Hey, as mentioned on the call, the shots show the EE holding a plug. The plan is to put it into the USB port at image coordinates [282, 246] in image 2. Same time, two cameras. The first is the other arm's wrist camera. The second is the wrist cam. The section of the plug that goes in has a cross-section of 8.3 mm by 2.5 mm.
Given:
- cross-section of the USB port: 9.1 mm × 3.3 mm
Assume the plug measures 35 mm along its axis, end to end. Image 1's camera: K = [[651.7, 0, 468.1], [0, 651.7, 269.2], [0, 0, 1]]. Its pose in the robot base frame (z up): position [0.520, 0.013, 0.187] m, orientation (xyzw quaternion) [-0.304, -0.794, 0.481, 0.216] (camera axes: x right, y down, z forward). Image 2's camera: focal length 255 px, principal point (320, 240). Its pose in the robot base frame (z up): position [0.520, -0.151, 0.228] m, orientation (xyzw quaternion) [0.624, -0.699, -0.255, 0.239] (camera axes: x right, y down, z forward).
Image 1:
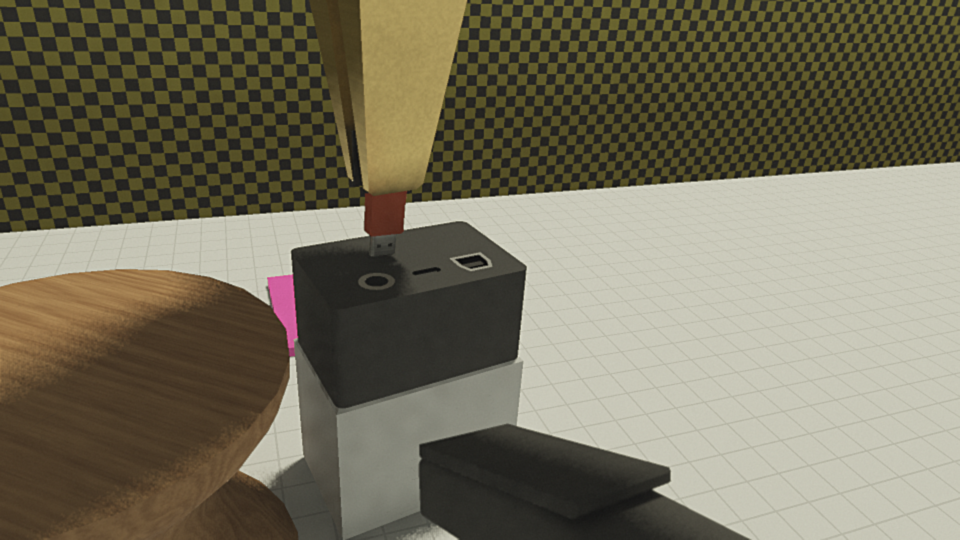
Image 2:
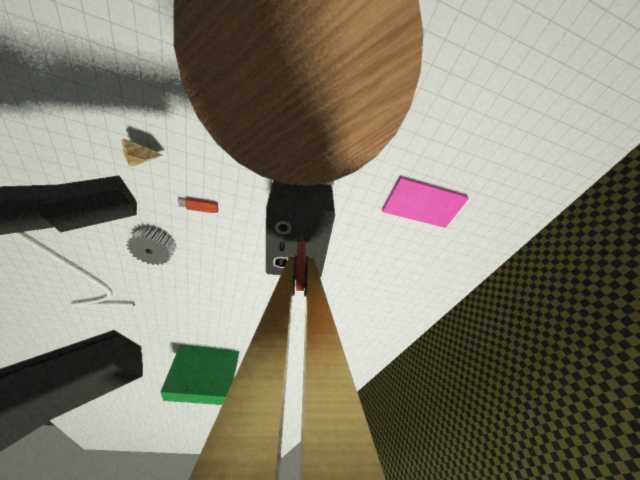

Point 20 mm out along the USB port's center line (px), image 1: (428, 207)
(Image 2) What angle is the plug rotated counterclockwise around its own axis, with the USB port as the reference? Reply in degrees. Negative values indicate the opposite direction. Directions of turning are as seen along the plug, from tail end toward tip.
3
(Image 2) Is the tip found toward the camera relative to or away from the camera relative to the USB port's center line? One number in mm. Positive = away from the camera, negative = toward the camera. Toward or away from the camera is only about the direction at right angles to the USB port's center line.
-9
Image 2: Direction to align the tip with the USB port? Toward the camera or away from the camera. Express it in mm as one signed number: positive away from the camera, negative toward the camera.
9
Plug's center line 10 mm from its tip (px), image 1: (384, 222)
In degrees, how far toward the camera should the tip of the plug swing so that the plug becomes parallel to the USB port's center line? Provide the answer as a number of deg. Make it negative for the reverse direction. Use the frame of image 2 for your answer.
-5
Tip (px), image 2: (301, 239)
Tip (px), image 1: (382, 254)
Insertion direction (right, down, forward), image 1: [-0.05, 0.89, 0.44]
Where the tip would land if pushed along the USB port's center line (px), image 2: (301, 237)
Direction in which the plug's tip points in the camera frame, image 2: [-0.03, -0.72, 0.69]
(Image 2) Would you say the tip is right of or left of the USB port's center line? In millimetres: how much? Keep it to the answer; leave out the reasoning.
12 mm right
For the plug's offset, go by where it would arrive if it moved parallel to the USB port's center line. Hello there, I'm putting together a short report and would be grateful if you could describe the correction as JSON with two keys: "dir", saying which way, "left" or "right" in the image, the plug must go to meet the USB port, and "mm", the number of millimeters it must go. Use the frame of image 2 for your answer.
{"dir": "left", "mm": 12}
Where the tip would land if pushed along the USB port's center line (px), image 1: (382, 259)
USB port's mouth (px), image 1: (426, 271)
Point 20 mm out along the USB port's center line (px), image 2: (278, 268)
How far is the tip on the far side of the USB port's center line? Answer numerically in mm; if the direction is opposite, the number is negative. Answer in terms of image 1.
7
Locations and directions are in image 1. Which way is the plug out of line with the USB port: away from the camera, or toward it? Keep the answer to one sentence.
It is out of line away from the camera.
